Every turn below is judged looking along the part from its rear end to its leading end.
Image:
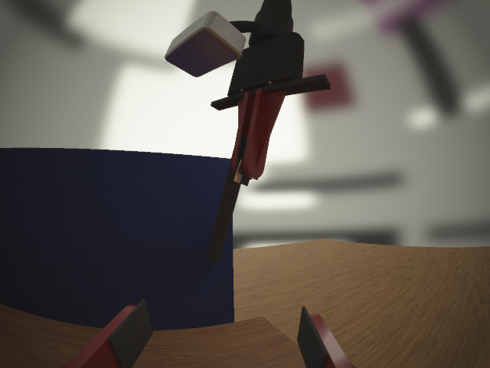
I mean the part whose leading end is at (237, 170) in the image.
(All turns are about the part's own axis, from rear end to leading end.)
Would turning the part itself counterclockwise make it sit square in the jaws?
no

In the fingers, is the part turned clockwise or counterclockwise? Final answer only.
counterclockwise
